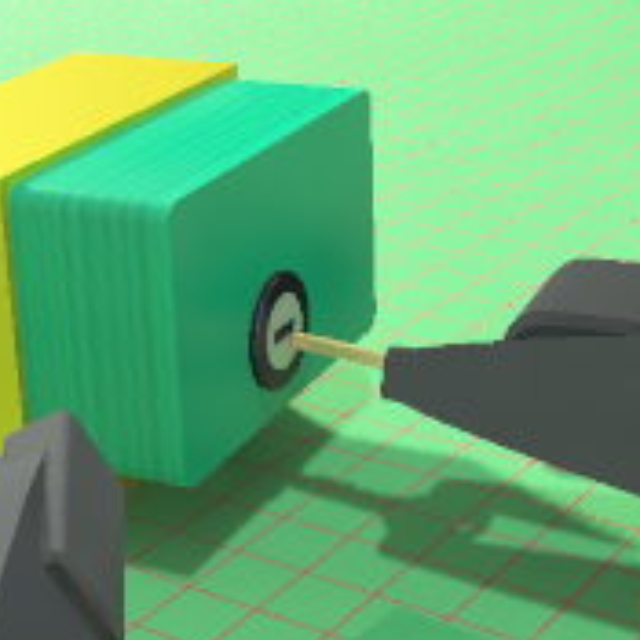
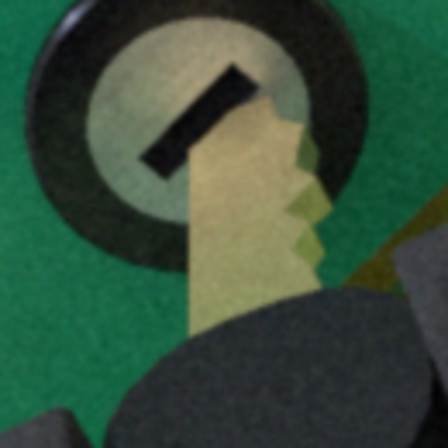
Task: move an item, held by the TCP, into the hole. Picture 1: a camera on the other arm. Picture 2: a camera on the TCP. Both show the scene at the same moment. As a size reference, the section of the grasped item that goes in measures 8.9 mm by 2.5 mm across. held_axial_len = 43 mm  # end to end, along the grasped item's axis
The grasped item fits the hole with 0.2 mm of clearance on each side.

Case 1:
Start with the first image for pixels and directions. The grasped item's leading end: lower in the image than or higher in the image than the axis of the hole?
lower
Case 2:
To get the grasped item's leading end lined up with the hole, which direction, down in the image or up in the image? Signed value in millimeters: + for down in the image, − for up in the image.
-1.1
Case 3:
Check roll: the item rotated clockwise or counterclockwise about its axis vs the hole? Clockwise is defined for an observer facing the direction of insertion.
clockwise
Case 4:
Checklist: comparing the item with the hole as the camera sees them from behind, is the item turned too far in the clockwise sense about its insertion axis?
Yes
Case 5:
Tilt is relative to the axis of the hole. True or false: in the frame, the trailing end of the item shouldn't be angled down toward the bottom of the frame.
True
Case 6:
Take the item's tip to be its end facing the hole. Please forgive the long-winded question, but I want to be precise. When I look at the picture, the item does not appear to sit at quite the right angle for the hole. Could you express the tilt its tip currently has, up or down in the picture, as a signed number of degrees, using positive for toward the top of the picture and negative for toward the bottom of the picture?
+4°
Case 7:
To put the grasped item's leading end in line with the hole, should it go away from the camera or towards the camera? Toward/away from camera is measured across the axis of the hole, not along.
towards
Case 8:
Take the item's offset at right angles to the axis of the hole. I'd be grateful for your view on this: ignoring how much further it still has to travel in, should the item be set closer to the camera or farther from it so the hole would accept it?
closer
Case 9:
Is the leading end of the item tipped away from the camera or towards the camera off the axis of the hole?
away
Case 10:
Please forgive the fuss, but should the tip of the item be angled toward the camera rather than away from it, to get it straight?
Yes
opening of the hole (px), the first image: [284, 331]
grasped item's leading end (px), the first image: [293, 338]
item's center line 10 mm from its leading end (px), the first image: [336, 348]
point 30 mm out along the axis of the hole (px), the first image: [430, 353]
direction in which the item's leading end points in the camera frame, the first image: [-0.80, -0.17, 0.58]
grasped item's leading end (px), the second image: [258, 117]
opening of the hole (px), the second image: [198, 122]
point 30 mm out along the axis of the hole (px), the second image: [263, 345]
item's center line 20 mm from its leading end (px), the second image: [266, 293]
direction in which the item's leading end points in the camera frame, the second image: [0.04, -0.59, 0.80]
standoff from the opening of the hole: 0.4 mm
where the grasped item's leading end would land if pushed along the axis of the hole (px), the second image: [257, 114]
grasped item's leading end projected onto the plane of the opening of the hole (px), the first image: [291, 338]
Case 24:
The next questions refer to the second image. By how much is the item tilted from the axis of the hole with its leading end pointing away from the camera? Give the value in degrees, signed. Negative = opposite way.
-5
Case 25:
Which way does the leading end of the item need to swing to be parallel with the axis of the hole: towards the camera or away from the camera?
away
